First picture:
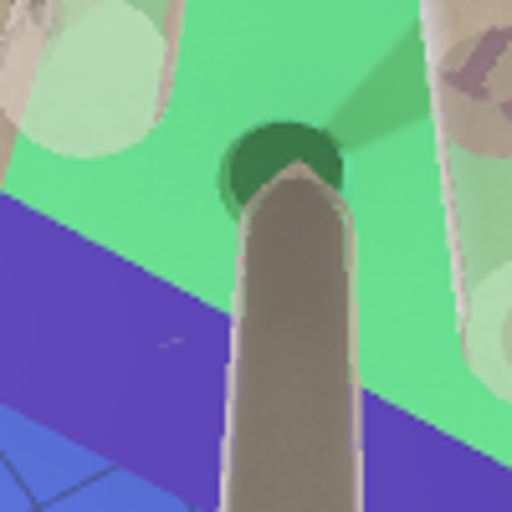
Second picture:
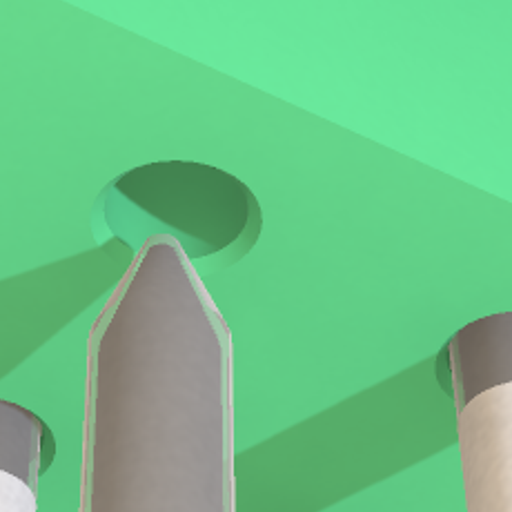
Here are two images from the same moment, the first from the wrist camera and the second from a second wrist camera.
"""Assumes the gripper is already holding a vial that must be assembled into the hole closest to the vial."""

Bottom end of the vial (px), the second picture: (161, 244)
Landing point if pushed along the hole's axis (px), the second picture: (162, 233)
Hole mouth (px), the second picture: (176, 221)
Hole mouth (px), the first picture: (286, 180)

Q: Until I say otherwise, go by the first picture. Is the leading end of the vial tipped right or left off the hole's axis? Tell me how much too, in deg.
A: 0 deg

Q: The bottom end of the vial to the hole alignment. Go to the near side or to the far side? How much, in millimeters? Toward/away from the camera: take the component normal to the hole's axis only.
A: Far side, 1.2 mm
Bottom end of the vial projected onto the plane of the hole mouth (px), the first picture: (297, 167)
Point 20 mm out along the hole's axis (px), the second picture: (173, 465)
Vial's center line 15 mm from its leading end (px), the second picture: (158, 424)
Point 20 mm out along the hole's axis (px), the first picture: (282, 324)
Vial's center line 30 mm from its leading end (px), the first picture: (293, 407)
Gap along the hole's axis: 1.1 mm
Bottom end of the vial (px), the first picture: (297, 174)
